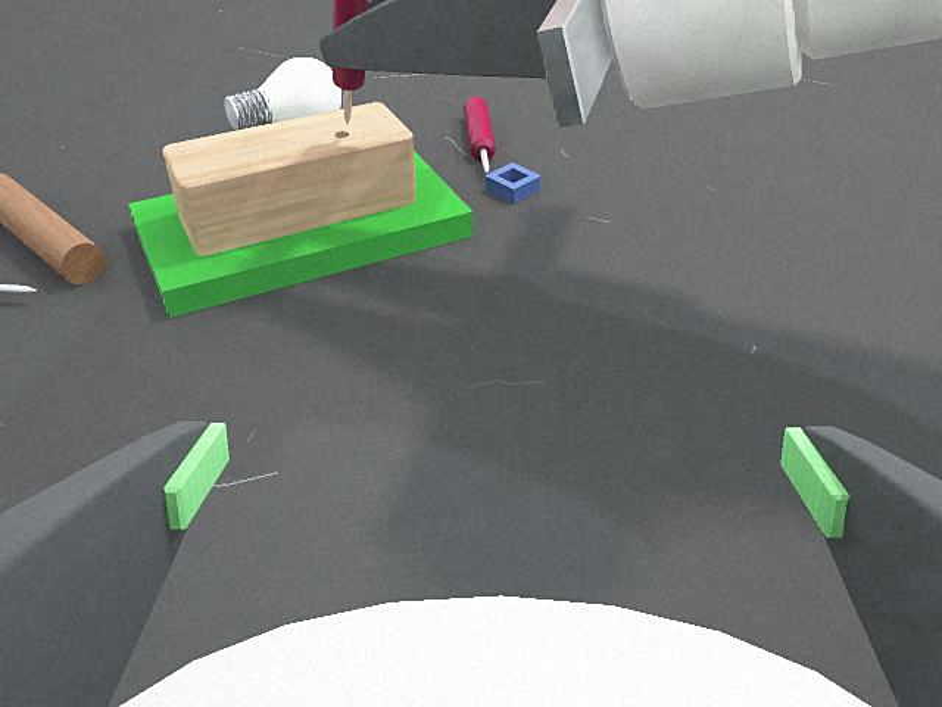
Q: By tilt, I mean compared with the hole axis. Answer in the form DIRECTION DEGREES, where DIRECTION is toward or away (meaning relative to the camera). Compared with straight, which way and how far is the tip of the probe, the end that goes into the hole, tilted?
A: away 20
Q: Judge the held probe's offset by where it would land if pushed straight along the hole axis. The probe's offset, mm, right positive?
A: 2.1 mm
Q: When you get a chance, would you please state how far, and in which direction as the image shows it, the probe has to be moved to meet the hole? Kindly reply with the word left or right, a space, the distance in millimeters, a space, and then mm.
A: left 2.1 mm
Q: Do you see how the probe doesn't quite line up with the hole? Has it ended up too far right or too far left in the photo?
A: It's ended up too far right.
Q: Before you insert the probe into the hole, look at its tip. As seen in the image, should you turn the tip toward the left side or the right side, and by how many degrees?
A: The right side, 5 degrees
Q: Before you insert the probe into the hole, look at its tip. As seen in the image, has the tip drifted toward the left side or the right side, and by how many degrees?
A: The left side, 5 degrees
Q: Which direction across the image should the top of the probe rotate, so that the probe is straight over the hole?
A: Left
